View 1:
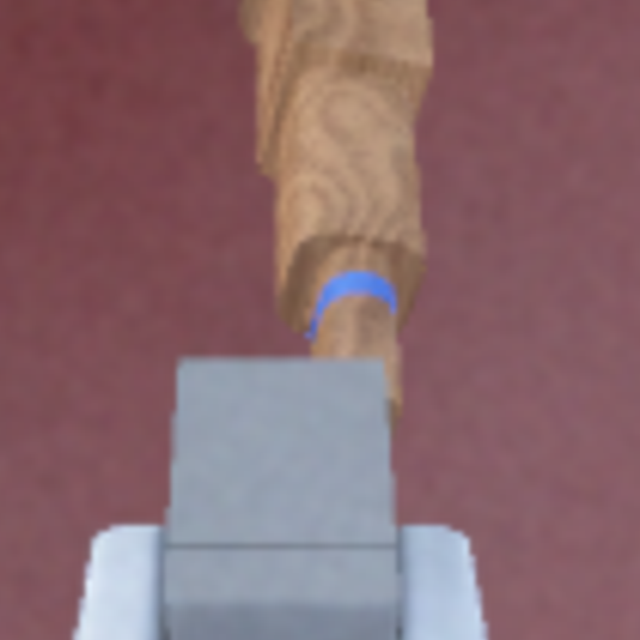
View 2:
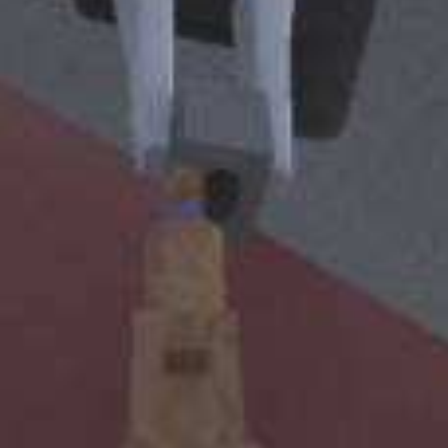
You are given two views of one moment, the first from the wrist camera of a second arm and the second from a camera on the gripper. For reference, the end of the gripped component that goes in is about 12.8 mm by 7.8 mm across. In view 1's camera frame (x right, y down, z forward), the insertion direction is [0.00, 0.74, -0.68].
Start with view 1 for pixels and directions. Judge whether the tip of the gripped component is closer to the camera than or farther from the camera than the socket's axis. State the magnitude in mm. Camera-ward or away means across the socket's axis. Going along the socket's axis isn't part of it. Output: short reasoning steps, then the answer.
View 1: tip at (356, 432), socket at (281, 446)
View 2: tip at (183, 193), socket at (217, 198)
Let g be the gap along the axis, d the offset away from view 1's camera, and s the offset to the right in view 1
s ≈ 7.4 mm
In view 1 it looks 1.5 mm out along the axis: 0.74 g - 0.67 d + 0.02 s = 1.5
In view 2 it looks -1.5 mm out along the axis: 0.54 g + 0.8 d - 0.26 s = -1.5
Solving: g = 1.4 mm, d = -0.4 mm
=> 0.4 mm closer
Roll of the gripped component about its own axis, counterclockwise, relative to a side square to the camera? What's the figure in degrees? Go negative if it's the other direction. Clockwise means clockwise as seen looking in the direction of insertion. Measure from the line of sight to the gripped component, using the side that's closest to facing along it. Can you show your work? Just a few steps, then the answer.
Across its tip, its midline runs from (320, 426) to (392, 437)
Square to the camera, that would run from (319, 434) to (393, 430)
So it's rolled about 16° counterclockwise
=> 16
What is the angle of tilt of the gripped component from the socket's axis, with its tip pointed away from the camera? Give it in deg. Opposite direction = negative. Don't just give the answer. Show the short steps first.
Tip at (356, 432)
50 mm back along its center line: (343, 131)
If it were straight, that would be at (343, 131)
The difference has a component of 0.0 px farther from the camera
At about 6.75 px/mm, that's 0.0 / 6.75 = 0.0 mm
Its back end leans asin(0.0 / 50) = 0° that way
=> 0
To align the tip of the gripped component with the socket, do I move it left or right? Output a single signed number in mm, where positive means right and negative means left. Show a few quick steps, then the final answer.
Tip at (356, 432), socket at (281, 446)
Gap along the axis ≈ 1.4 mm
Pushed straight in, it lands at (356, 442)
Its miss has a component of 75.4 px right
Scale that way ≈ 10.14 px/mm
Offset = 75.4 / 10.14 = 7.4 mm
=> -7.4
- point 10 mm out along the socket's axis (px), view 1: (281, 375)
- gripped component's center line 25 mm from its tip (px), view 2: (184, 264)
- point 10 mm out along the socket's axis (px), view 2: (218, 224)
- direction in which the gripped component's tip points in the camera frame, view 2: [-0.01, -0.73, 0.69]
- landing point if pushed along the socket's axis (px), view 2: (183, 189)
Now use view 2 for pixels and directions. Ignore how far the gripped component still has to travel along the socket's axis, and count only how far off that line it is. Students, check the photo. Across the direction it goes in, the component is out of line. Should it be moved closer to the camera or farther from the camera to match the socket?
Farther
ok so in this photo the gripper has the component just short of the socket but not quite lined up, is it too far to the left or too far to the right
too far to the left
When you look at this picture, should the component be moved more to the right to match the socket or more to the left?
right
